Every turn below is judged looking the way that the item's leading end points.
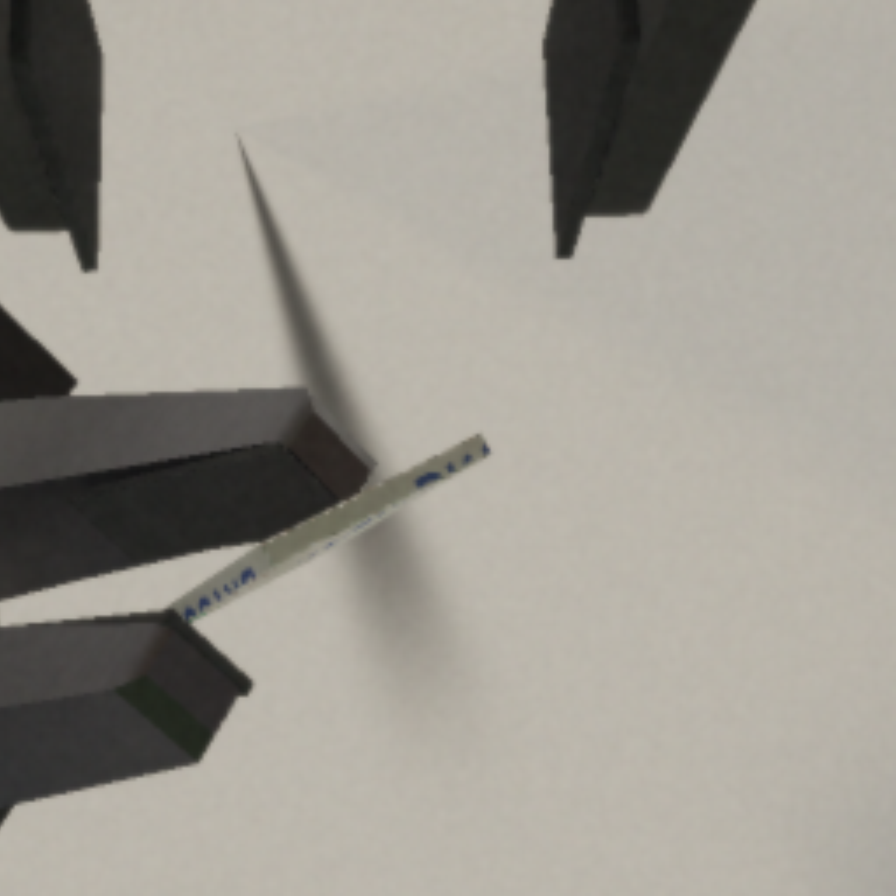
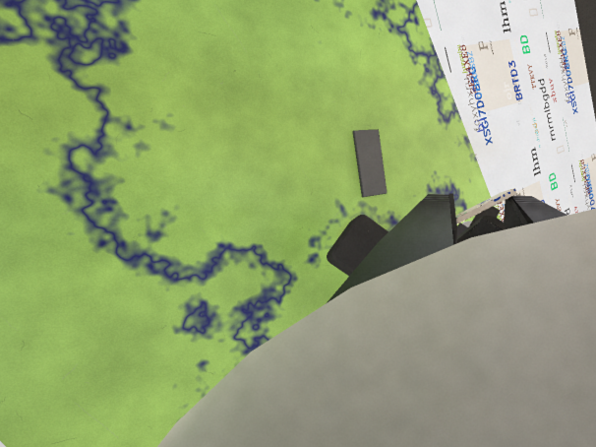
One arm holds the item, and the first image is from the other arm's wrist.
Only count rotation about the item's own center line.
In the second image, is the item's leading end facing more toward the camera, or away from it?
away

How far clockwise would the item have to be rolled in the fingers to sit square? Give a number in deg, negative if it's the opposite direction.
+28
